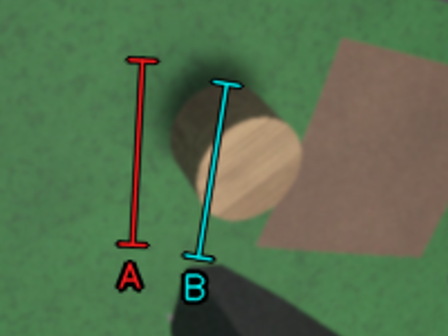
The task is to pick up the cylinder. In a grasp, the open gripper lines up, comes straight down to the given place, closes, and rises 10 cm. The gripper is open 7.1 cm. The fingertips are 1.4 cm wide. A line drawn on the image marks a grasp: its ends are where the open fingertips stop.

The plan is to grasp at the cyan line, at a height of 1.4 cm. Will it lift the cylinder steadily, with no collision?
Yes.
